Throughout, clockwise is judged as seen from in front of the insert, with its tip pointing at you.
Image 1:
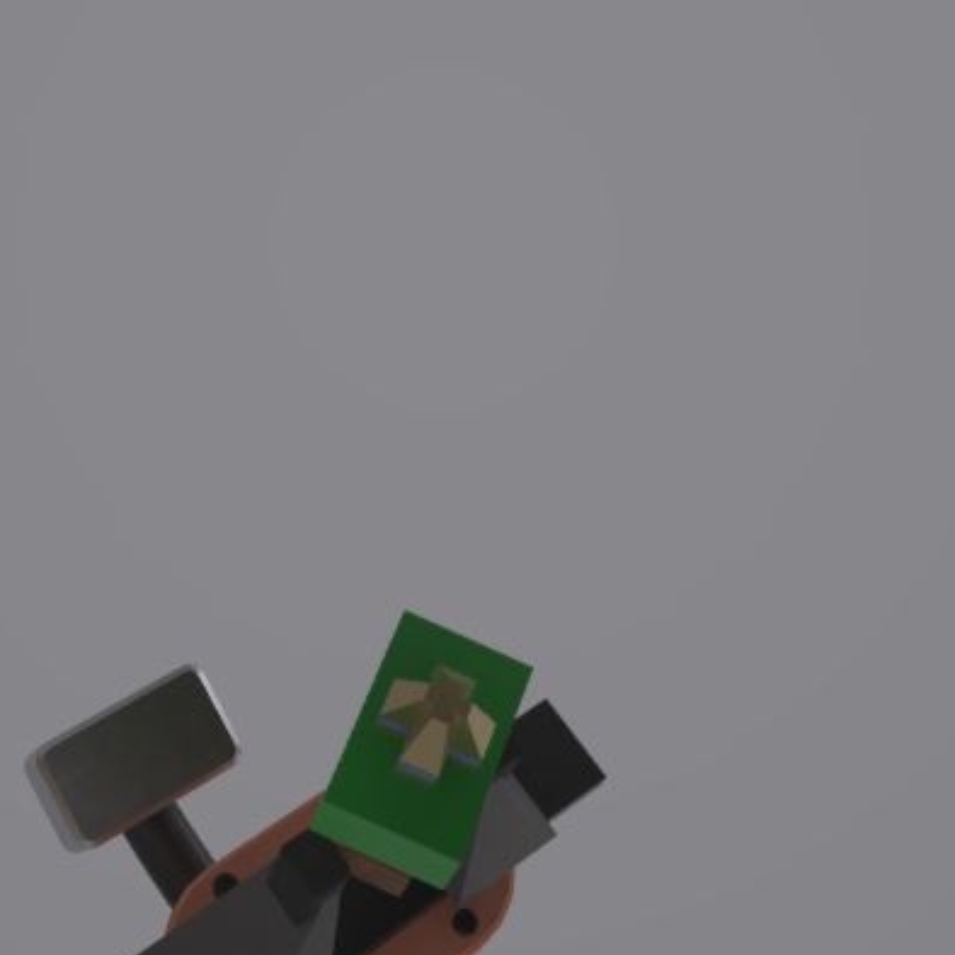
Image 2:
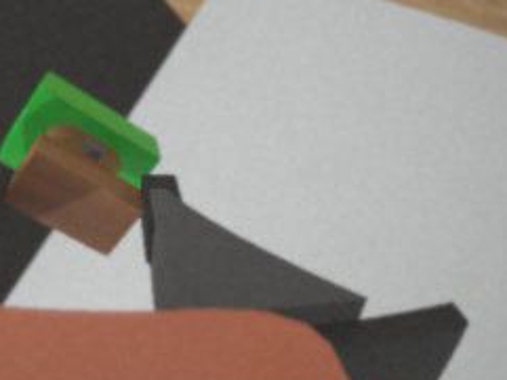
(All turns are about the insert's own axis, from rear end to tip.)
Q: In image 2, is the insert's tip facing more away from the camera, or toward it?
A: Away
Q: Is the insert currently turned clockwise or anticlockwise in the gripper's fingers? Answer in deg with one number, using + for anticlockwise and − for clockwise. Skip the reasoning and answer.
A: 32
